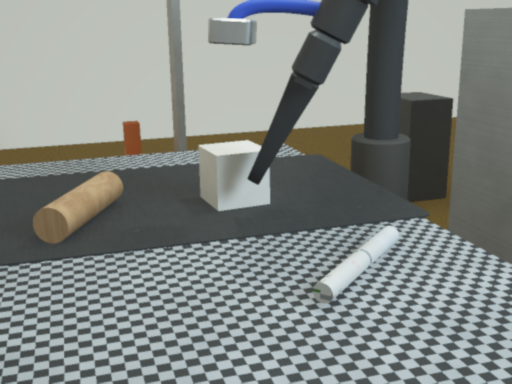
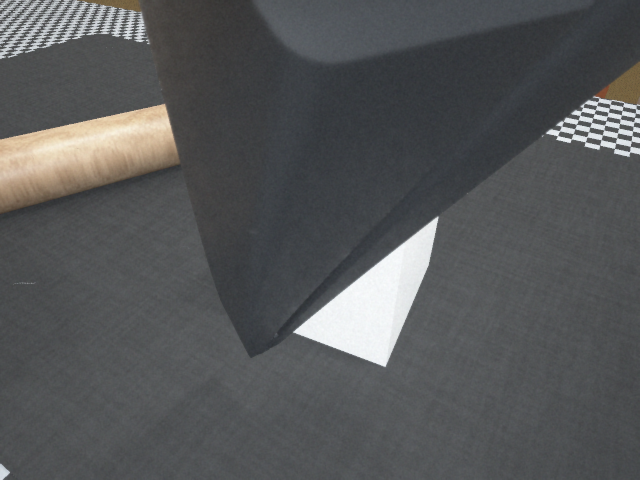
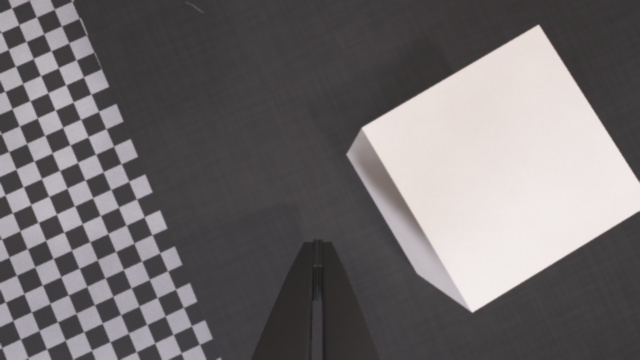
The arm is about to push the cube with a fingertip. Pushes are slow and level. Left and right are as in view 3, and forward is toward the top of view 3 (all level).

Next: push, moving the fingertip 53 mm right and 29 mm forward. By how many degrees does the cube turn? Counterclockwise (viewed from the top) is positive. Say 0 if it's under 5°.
0
